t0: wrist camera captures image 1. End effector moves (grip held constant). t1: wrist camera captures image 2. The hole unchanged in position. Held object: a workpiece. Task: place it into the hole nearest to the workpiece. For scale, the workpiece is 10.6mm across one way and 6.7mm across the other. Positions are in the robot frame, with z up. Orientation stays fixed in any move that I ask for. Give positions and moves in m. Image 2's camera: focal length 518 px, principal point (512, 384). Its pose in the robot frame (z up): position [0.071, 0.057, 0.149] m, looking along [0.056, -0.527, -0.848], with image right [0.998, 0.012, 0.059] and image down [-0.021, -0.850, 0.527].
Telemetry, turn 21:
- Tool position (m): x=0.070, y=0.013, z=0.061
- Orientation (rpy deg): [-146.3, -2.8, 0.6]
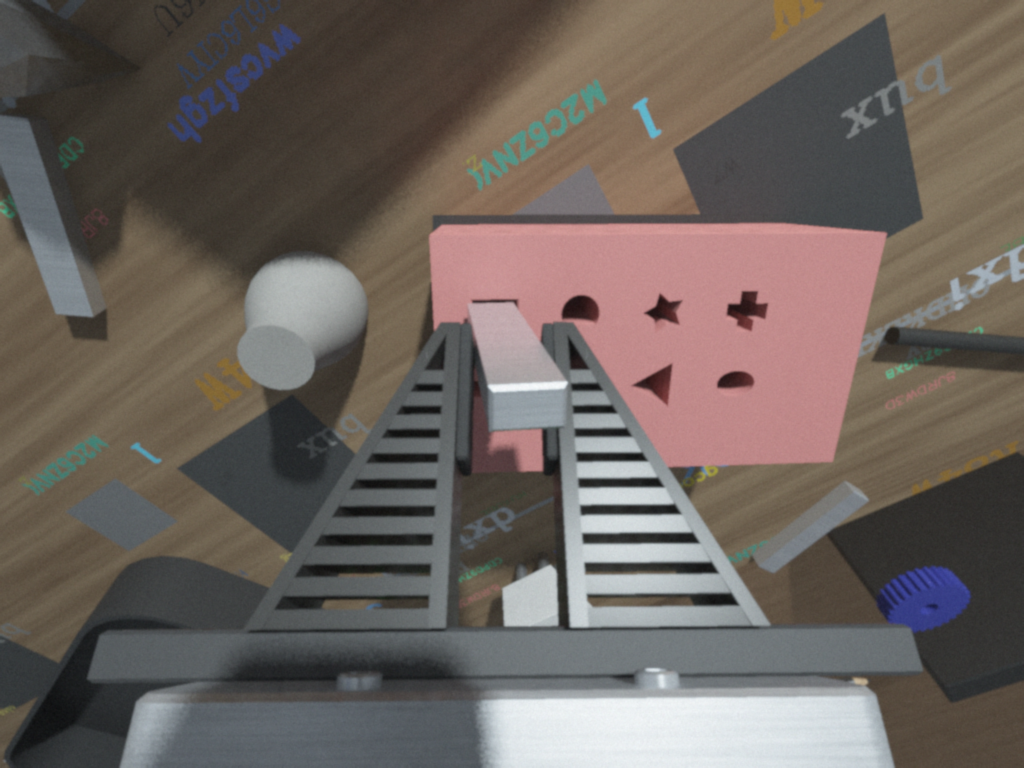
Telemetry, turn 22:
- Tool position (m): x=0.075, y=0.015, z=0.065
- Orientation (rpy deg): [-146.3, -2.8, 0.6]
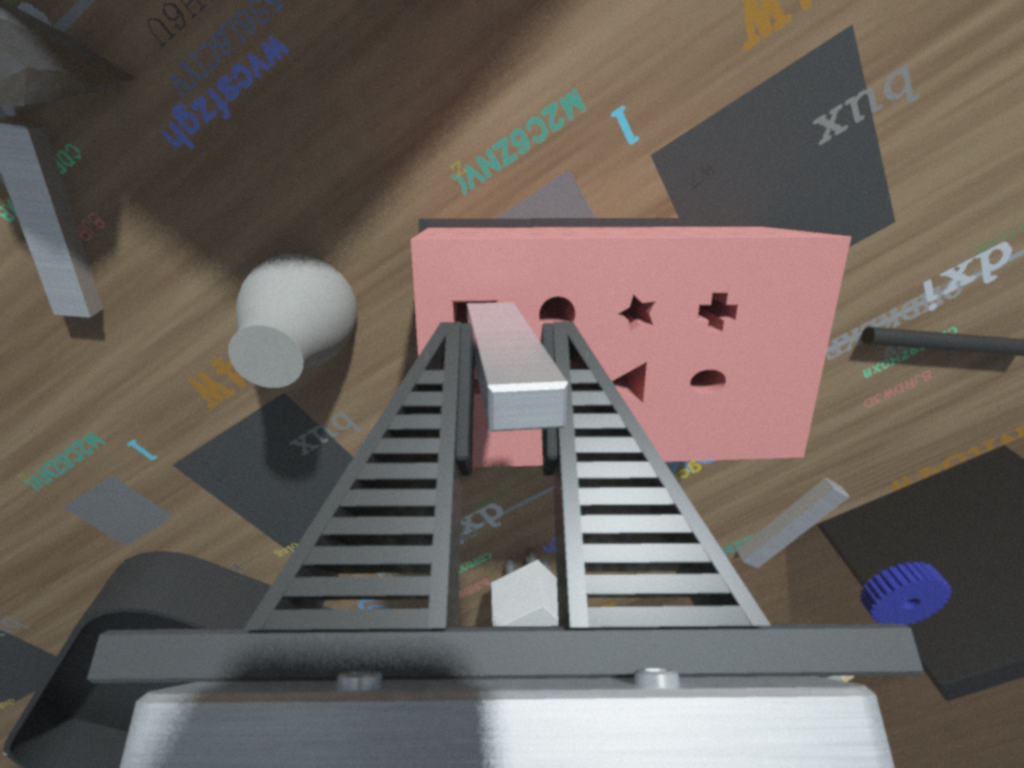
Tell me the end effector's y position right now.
0.015 m
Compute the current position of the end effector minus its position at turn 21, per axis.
x=0.005, y=0.002, z=0.004
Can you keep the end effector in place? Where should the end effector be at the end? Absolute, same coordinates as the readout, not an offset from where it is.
x=0.075, y=0.015, z=0.065
